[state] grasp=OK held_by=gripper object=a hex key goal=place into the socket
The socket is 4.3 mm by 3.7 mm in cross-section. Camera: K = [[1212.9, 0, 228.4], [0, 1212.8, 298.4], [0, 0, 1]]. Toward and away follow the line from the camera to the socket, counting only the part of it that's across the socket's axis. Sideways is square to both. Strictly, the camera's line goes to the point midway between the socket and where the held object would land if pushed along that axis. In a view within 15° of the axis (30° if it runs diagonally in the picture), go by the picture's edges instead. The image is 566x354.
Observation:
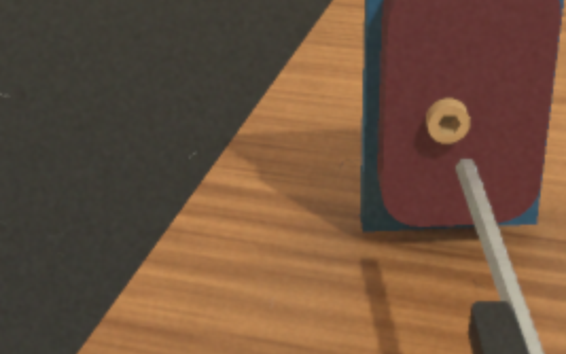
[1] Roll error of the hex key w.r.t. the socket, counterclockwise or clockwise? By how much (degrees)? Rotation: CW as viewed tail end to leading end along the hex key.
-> Hard to tell from this view: somewhere between 27 degrees clockwise and 2 degrees counterclockwise. A closer look or another angle would help.
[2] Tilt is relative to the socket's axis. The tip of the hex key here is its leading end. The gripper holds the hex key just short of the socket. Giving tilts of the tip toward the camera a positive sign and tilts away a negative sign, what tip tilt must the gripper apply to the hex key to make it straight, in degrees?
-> -2°
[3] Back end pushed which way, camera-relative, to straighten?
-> Toward the camera.
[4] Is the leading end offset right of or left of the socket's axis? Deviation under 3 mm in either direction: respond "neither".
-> neither
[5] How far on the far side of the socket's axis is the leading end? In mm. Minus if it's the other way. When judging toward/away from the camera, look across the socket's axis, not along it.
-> -1
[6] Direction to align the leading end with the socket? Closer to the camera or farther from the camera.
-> farther
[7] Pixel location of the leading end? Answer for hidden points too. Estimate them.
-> (465, 166)
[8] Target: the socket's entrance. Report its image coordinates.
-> (449, 124)
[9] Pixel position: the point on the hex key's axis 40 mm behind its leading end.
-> (518, 317)
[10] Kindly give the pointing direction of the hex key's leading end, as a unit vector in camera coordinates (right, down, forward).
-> [-0.03, -0.61, 0.79]
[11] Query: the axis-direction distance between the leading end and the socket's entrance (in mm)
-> 17 mm
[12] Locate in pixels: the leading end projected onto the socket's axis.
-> (465, 172)
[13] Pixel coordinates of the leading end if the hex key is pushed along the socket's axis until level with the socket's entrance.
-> (449, 119)
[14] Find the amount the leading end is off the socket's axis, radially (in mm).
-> 1 mm
